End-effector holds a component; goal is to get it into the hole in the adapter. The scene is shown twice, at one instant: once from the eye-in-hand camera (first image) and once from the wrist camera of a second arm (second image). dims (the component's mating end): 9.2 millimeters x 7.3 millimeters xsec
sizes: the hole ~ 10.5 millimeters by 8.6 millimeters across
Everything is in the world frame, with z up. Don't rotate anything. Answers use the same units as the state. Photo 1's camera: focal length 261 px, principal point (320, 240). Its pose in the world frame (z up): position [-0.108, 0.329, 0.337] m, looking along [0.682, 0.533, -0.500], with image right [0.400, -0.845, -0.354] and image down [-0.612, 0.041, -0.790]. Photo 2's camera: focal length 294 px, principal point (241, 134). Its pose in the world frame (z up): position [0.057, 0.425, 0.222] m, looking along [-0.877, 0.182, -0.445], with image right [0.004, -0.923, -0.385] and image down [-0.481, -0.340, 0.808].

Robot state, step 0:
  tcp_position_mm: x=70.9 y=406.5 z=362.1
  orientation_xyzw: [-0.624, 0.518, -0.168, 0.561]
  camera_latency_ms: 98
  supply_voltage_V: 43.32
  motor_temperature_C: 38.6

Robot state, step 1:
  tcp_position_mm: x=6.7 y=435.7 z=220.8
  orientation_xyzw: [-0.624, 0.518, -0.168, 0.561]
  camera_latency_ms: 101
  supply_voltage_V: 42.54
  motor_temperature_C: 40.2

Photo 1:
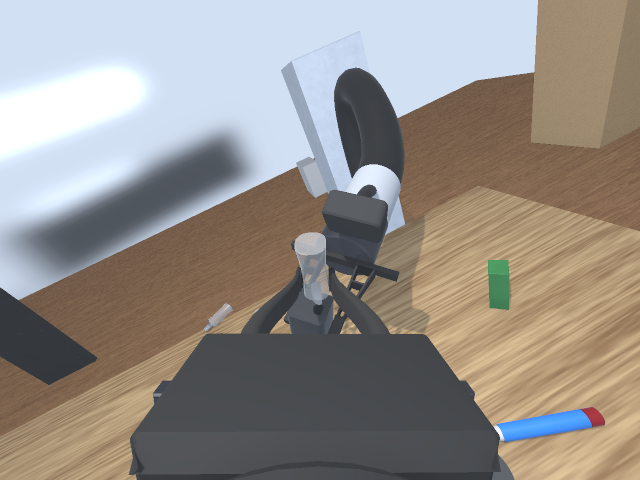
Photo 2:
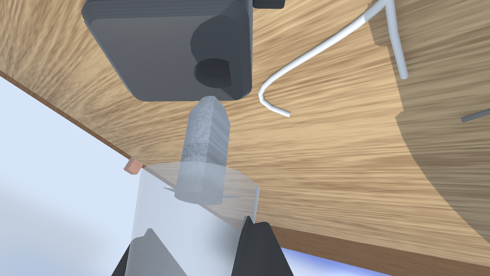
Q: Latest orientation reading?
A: [-0.624, 0.518, -0.168, 0.561]
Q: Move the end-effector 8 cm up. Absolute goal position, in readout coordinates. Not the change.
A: x=6.7 y=435.7 z=300.8
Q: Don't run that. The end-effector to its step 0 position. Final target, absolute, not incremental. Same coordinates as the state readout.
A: x=70.9 y=406.5 z=362.1
